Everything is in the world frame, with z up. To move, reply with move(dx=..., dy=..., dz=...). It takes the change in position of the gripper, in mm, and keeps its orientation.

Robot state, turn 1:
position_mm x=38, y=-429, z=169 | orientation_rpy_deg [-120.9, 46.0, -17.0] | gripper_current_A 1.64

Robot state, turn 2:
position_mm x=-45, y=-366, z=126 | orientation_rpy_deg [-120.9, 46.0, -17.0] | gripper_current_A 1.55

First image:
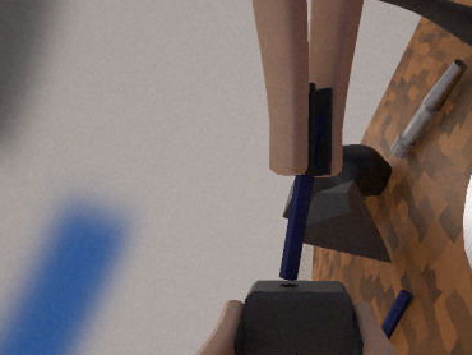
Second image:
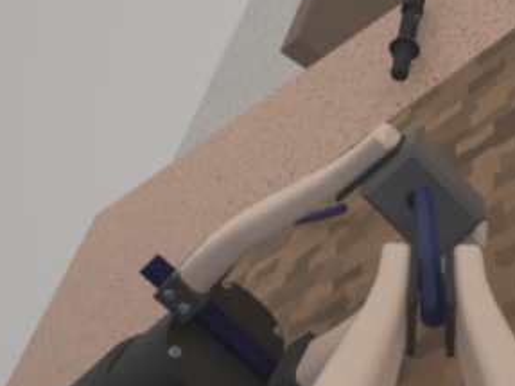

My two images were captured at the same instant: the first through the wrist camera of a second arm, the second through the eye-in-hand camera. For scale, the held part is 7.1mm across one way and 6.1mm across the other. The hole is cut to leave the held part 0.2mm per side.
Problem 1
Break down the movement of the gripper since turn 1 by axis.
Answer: x=-83, y=63, z=-43
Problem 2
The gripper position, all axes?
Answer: x=-45, y=-366, z=126
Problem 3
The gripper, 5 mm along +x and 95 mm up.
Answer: move(dx=5, dy=0, dz=95)
